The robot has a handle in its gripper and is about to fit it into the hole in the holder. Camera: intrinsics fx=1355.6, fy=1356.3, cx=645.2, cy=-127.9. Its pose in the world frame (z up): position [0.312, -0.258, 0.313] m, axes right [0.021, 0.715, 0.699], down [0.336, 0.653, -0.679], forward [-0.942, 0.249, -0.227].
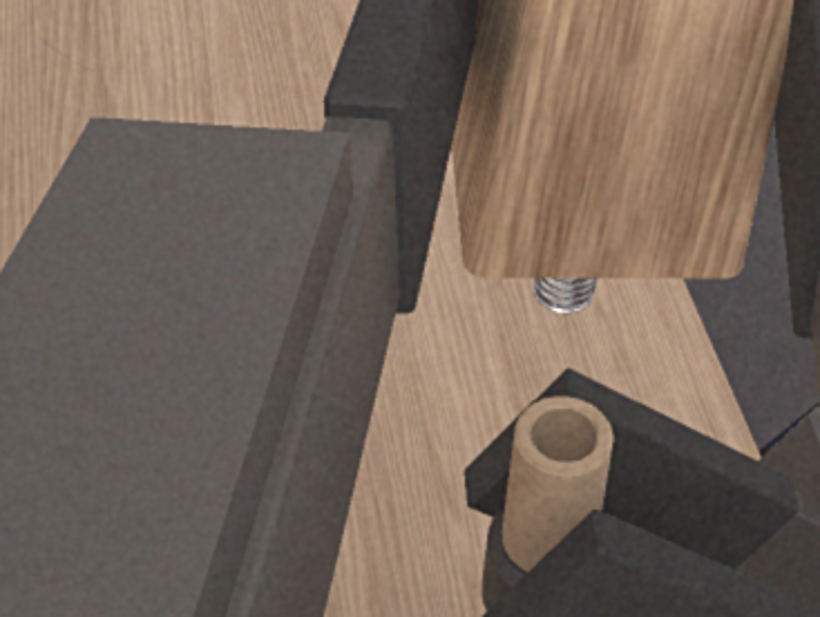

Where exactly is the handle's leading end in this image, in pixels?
(562, 291)

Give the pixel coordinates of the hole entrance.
(564, 432)

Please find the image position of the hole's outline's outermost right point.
(597, 437)

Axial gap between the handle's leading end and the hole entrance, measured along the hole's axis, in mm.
19.0 mm

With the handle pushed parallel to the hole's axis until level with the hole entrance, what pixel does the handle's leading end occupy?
(542, 436)

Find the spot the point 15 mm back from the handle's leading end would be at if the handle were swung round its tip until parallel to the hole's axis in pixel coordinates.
(580, 163)

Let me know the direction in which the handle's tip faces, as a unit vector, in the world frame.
[-0.15, 0.55, -0.83]

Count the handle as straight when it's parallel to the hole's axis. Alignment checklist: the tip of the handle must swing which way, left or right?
right

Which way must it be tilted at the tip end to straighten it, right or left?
right

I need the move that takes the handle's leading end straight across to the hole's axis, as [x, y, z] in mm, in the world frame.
[-0.7, 1.7, 1.4]

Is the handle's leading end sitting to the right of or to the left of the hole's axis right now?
left

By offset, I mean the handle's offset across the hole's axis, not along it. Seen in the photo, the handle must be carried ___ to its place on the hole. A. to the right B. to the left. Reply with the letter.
A

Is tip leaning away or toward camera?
away

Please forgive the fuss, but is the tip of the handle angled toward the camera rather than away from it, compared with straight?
No

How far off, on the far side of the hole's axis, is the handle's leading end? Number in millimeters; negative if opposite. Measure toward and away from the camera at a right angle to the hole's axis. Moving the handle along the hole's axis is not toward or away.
-0.8

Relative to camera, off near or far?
Near

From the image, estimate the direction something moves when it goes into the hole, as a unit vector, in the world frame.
[-0.11, 0.60, -0.80]

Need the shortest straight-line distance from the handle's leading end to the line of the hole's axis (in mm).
2.3
